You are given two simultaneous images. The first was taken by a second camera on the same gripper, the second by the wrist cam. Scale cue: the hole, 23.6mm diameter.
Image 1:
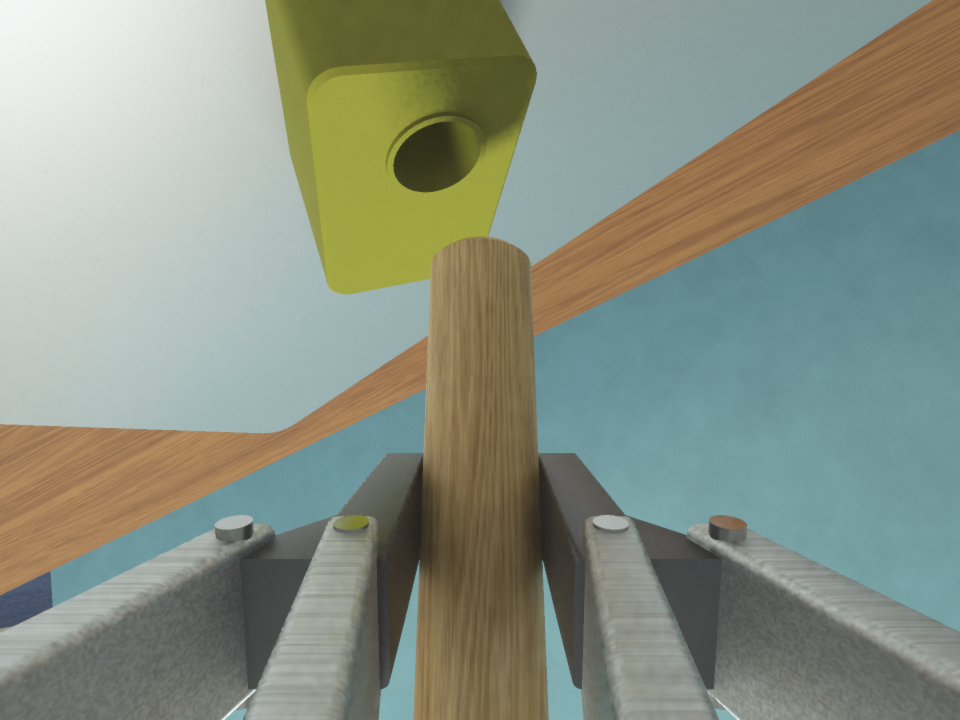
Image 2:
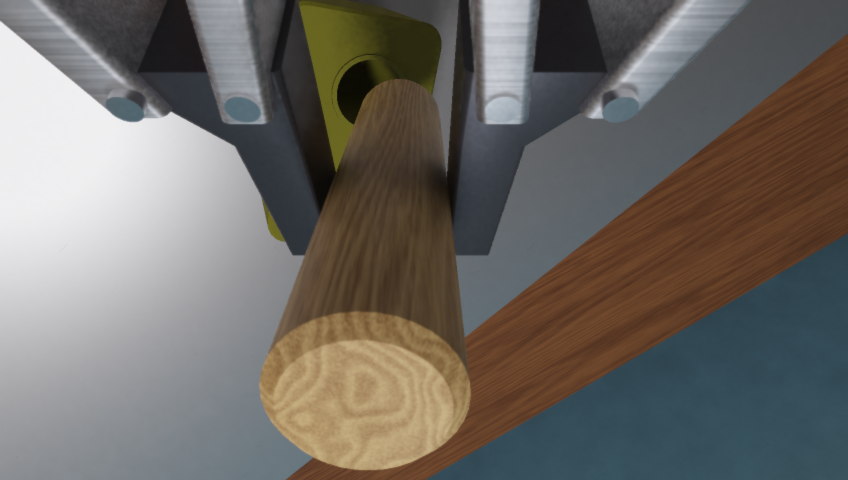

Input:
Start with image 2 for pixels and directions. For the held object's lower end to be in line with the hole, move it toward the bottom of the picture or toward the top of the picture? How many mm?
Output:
1 mm down
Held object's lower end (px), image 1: (481, 260)
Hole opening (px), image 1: (437, 159)
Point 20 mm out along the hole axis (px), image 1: (462, 219)
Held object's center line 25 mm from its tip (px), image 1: (481, 358)
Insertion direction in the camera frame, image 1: [-0.34, -0.88, 0.34]
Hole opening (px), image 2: (370, 95)
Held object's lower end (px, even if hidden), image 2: (399, 118)
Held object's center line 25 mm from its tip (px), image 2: (396, 146)
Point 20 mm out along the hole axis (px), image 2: (387, 110)
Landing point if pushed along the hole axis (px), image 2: (370, 92)
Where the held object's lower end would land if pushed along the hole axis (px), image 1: (437, 156)
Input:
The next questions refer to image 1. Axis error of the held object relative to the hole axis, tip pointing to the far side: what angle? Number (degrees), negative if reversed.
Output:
4.4
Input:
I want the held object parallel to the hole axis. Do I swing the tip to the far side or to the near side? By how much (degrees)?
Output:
4.4° to the near side
